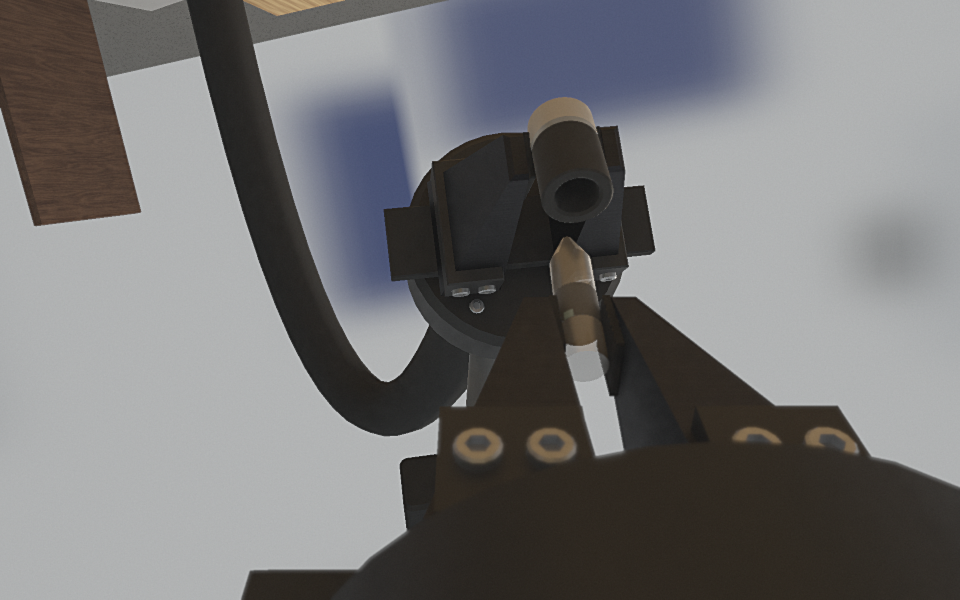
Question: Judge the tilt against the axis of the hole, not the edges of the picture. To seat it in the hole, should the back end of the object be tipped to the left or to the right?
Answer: right

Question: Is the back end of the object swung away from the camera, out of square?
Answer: No

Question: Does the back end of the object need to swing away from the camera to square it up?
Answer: Yes

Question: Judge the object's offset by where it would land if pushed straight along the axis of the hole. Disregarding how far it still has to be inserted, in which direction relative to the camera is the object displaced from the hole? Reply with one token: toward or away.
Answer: away

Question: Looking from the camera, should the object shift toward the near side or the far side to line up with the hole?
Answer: Near side

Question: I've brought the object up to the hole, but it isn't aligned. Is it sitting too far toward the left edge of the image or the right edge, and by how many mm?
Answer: The left edge, 4 mm

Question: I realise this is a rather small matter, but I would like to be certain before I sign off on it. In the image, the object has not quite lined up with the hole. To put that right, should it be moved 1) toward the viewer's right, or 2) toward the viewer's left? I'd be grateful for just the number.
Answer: 1

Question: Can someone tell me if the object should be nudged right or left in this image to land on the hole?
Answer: It should be nudged right.
